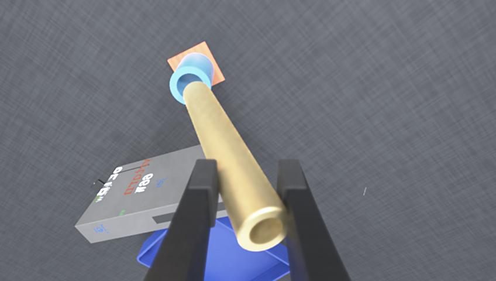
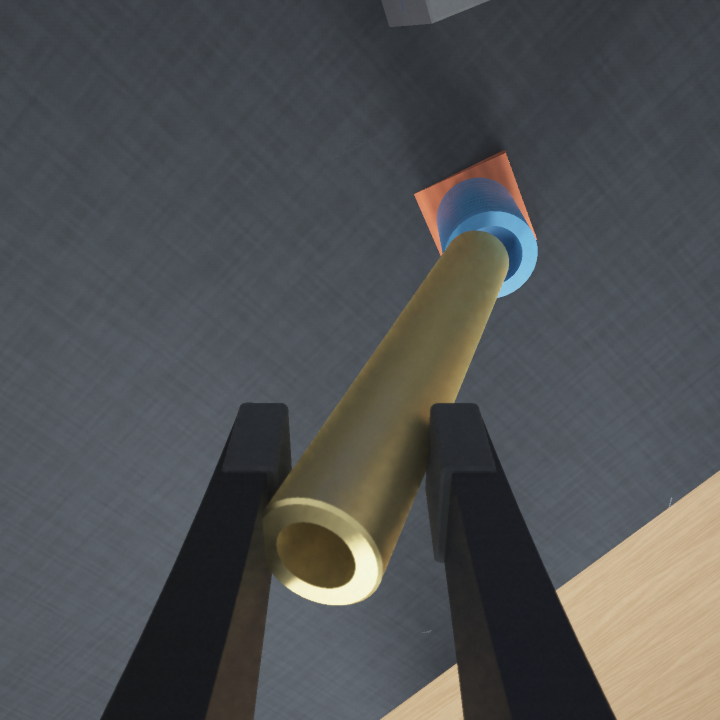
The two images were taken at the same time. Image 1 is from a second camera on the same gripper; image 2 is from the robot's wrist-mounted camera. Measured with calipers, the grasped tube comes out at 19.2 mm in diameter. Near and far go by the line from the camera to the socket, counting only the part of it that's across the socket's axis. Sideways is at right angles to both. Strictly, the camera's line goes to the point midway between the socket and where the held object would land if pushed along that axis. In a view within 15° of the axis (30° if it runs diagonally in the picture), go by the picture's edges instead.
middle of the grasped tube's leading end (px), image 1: (197, 94)
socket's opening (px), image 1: (190, 86)
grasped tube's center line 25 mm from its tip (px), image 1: (204, 109)
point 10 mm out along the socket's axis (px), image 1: (188, 91)
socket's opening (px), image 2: (490, 256)
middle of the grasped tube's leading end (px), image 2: (476, 262)
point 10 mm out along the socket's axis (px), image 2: (494, 268)
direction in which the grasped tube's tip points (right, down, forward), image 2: [0.32, -0.45, 0.83]
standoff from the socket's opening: 10.6 mm
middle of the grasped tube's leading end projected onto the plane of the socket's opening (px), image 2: (472, 249)
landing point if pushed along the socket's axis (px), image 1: (198, 89)
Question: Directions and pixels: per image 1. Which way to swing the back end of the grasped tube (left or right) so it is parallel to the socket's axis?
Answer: left
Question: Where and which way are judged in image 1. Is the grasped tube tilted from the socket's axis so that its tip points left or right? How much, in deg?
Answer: 15° left
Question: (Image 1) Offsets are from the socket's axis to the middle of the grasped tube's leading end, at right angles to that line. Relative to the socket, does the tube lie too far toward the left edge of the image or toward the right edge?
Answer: It lies too far toward the right edge.
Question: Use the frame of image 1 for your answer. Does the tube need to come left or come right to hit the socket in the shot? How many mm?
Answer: Left, 6.2 mm
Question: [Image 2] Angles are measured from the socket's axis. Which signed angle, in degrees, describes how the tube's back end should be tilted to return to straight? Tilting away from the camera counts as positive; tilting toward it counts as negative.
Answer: +7°
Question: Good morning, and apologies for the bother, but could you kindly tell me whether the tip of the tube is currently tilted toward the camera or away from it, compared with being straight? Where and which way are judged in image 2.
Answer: Away
